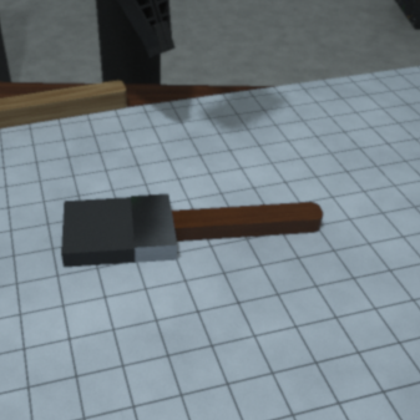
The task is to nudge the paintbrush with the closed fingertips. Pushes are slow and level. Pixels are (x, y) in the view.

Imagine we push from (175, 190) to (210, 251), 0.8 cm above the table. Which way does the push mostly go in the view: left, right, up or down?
down

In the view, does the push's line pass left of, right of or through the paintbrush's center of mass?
Right of it

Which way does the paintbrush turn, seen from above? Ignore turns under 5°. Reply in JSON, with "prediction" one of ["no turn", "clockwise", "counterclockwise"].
{"prediction": "clockwise"}
